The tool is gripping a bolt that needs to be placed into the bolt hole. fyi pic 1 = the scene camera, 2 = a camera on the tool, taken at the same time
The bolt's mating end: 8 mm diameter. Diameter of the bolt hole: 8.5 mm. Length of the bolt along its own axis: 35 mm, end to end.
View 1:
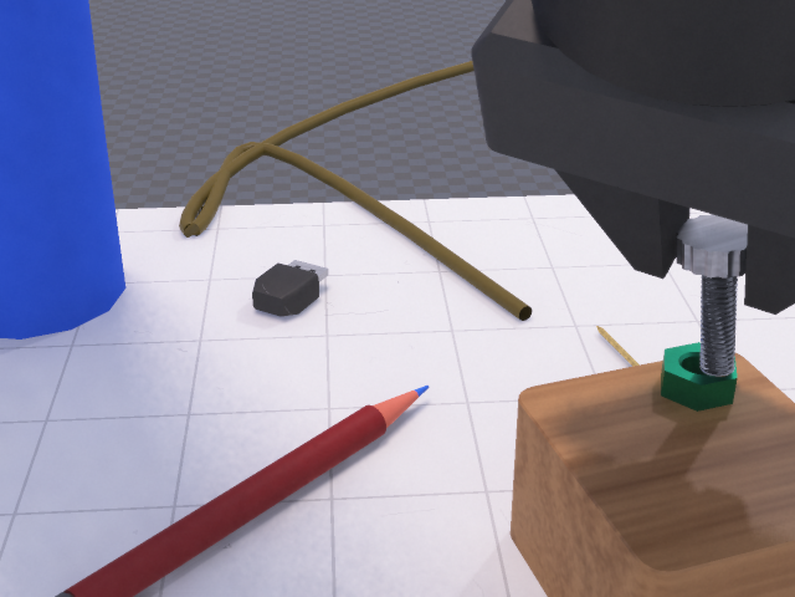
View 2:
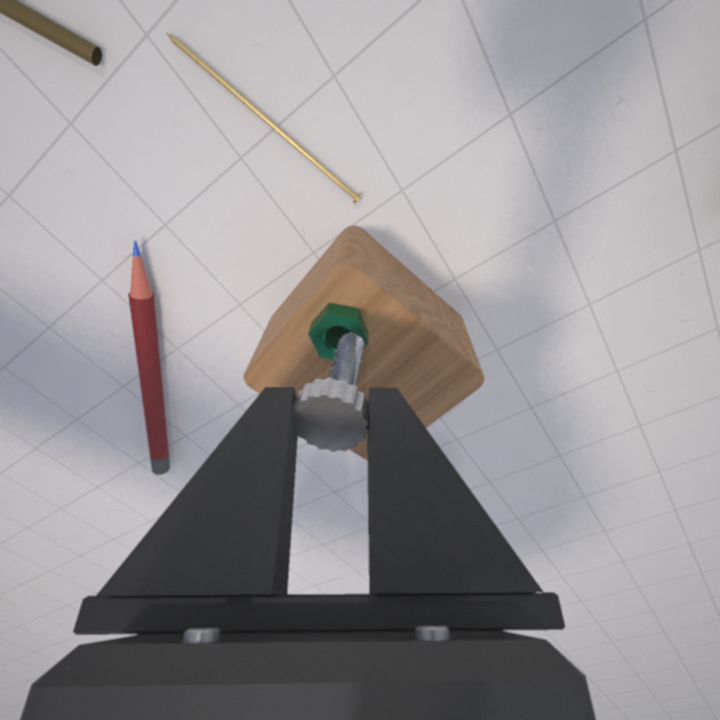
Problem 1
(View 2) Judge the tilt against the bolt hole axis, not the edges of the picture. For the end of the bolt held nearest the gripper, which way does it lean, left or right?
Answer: left
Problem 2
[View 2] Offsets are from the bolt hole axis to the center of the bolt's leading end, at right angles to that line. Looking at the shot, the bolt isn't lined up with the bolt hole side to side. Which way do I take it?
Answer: Left
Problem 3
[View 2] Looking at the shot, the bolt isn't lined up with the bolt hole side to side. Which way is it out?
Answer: Right
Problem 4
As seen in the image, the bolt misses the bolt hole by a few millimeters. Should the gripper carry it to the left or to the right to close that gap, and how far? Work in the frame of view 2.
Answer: To the left, 4.4 mm
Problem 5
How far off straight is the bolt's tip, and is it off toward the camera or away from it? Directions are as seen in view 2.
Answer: 3°, toward the camera
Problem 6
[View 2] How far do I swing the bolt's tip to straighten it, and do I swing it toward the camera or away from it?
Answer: 3°, away from the camera
